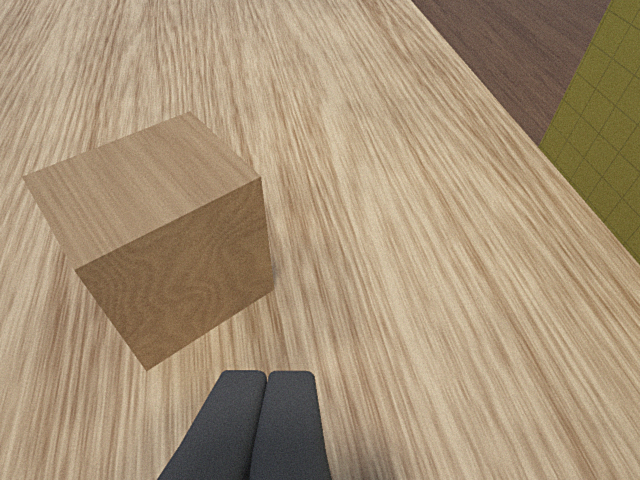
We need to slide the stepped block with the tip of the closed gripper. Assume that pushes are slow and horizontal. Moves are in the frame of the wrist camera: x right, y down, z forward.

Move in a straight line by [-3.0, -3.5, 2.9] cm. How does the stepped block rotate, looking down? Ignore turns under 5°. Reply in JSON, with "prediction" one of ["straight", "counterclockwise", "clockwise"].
{"prediction": "straight"}

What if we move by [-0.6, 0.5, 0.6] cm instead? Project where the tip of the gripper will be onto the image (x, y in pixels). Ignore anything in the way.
[244, 426]

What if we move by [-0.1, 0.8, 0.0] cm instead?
[263, 451]
